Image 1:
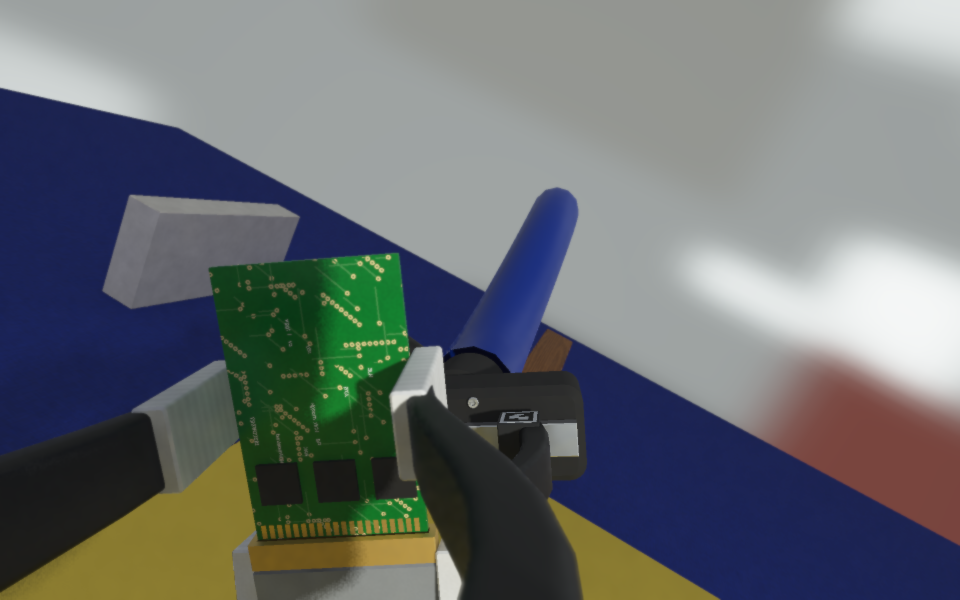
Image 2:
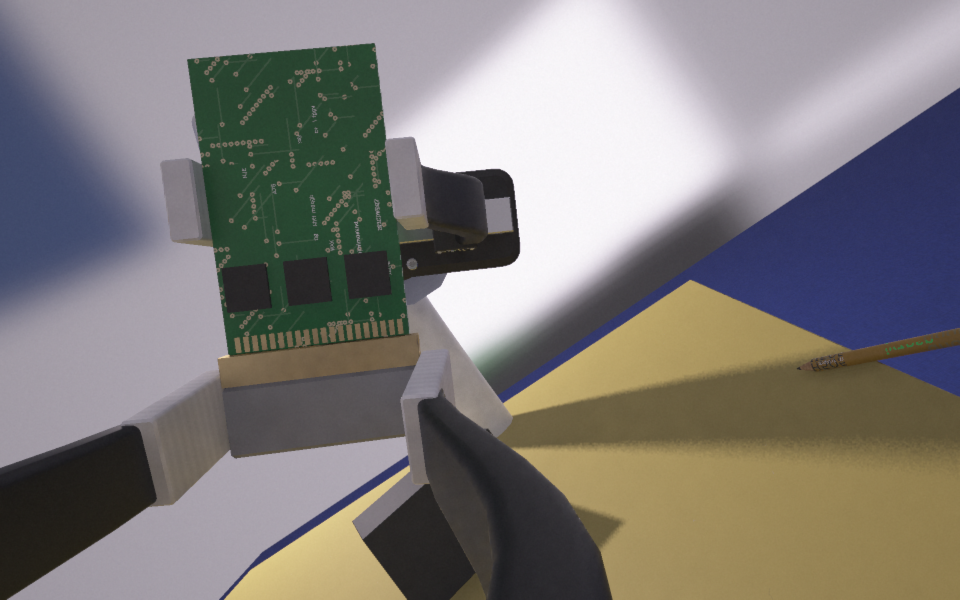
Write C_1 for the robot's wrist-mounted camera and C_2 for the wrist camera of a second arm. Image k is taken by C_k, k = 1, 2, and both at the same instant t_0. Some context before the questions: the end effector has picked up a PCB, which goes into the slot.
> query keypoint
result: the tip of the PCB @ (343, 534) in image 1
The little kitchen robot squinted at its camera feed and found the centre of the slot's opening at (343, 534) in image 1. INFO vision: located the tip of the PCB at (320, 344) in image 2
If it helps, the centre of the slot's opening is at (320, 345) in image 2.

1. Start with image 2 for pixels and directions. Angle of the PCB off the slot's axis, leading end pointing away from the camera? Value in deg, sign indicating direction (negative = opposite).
0
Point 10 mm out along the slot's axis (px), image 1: (338, 498)
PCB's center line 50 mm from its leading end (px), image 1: (314, 339)
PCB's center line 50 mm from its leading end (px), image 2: (293, 132)
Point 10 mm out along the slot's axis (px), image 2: (315, 303)
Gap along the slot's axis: 0.1 mm
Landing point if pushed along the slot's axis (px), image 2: (320, 345)
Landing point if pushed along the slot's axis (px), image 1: (343, 534)
